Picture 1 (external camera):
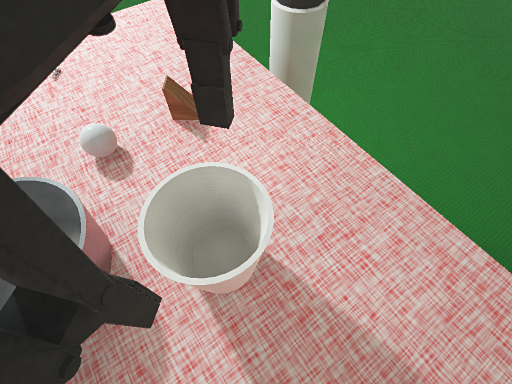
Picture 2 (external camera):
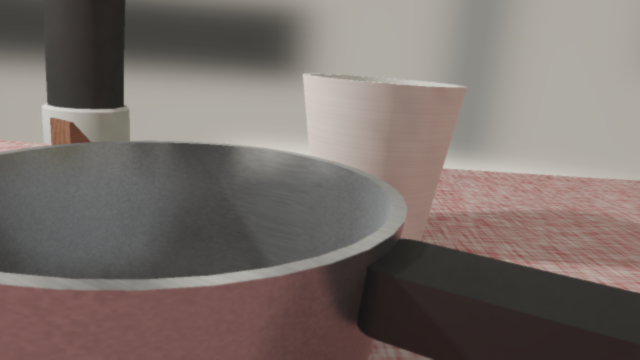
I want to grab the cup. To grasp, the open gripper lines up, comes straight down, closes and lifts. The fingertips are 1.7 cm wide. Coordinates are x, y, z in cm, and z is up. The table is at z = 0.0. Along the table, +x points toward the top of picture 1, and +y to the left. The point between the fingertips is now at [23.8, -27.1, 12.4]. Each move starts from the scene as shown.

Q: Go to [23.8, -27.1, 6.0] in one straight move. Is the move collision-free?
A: No

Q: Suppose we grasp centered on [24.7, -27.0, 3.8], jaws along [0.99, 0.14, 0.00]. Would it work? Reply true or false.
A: true

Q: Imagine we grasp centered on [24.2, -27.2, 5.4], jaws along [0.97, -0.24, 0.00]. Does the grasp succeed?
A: No.

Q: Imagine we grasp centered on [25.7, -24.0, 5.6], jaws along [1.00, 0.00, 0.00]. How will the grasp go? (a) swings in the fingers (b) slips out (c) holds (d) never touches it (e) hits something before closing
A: b

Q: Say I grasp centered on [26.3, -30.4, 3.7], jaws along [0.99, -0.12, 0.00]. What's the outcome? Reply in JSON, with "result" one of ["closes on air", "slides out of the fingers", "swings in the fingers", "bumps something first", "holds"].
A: {"result": "bumps something first"}

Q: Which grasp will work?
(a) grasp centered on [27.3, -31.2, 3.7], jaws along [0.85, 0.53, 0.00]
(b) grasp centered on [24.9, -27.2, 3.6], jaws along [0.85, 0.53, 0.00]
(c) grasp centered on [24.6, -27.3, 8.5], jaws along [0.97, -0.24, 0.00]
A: (b)

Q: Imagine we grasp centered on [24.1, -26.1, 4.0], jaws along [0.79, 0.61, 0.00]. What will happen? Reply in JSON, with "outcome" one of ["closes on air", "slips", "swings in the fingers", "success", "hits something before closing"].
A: {"outcome": "success"}

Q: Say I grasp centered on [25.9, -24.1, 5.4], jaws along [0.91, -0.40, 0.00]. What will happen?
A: It slips out as the fingers close.

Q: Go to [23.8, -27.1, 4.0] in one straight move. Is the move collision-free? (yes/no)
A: no

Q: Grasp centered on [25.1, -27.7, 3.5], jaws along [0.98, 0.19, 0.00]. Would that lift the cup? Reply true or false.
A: true

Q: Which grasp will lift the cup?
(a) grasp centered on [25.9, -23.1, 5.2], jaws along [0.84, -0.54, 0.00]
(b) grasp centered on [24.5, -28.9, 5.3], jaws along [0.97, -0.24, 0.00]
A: (b)
